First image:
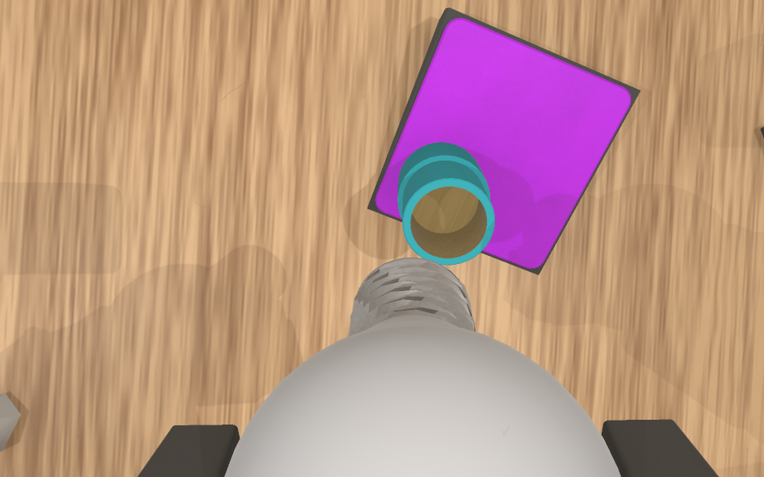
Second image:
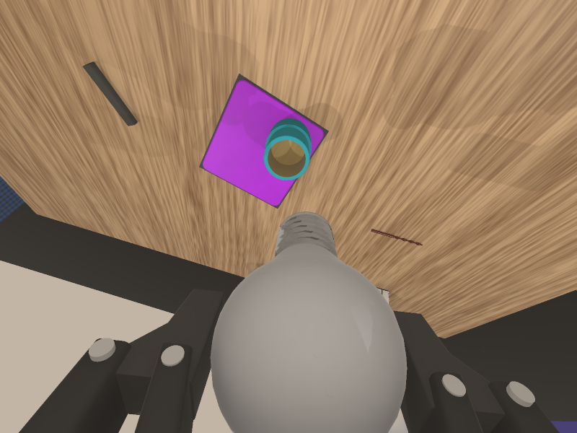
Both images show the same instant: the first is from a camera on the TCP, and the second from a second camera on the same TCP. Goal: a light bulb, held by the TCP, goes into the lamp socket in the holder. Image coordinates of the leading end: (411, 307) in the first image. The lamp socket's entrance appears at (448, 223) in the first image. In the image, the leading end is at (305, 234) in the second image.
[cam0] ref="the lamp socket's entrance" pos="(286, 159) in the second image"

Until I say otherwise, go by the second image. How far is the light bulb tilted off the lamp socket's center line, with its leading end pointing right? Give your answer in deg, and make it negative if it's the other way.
0
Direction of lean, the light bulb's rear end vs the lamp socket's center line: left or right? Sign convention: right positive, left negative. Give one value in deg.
0
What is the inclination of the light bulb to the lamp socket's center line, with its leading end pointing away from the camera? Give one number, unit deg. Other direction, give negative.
1
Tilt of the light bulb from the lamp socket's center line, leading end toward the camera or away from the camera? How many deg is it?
1 degree away
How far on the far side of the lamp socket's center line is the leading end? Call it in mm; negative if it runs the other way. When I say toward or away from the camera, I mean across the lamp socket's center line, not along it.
9
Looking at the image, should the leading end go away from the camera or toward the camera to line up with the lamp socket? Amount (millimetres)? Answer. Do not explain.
9 mm toward
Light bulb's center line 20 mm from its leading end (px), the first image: (413, 359)
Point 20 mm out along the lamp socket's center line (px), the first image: (453, 244)
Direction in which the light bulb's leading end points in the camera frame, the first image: [0.03, -0.38, 0.93]
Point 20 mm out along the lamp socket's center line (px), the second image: (284, 169)
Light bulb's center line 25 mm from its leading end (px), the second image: (305, 269)
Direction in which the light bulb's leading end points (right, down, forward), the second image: [0.05, -0.49, 0.87]
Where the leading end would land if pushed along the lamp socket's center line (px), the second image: (304, 172)
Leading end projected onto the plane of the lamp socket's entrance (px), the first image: (408, 201)
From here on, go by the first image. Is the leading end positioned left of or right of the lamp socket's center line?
Left
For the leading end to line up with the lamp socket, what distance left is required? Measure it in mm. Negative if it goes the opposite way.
-13
